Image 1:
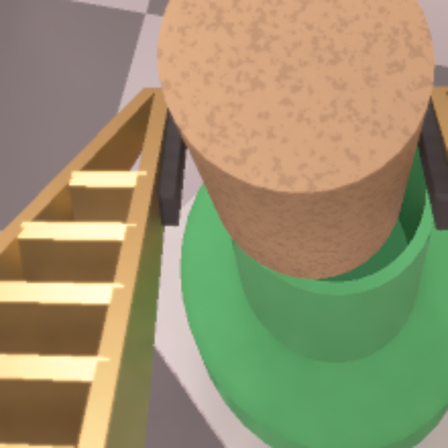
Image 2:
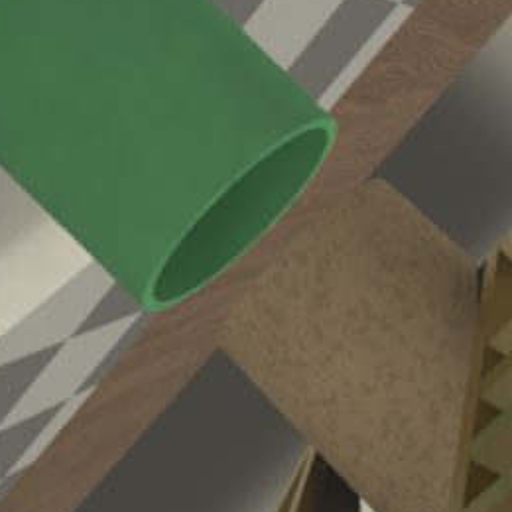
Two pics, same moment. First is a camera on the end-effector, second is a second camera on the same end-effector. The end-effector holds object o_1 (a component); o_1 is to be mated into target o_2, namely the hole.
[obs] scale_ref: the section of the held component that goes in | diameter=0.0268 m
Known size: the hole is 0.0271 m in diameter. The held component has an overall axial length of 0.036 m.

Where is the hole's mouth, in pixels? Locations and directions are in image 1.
(326, 172)
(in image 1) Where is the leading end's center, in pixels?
(304, 169)
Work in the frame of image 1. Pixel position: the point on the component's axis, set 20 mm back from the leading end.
(298, 108)
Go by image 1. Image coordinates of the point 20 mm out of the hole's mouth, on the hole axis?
(325, 112)
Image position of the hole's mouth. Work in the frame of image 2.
(243, 216)
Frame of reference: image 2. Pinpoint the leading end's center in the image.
(303, 263)
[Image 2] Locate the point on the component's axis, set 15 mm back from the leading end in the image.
(401, 359)
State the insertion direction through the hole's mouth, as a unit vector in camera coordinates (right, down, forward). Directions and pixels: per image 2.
[-0.71, -0.70, 0.02]
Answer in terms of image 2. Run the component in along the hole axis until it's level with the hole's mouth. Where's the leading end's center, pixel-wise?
(243, 204)
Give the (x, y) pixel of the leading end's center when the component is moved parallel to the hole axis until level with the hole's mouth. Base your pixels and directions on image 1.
(305, 194)
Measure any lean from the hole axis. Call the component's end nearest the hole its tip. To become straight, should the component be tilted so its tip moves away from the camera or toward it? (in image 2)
It should be tilted so its tip moves toward the camera.
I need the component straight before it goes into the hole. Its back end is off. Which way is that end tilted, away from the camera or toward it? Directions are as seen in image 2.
Toward the camera.
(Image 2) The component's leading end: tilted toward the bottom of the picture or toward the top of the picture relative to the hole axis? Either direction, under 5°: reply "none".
none
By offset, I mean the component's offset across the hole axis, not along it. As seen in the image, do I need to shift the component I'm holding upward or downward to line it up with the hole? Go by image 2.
downward
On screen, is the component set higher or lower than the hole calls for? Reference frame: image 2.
higher
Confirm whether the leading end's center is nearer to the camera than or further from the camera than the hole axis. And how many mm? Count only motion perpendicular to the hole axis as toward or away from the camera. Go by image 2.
nearer, 4.1 mm
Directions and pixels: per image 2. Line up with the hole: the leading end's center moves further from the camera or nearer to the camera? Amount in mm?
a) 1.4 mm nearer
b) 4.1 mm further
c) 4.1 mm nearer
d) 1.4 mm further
b
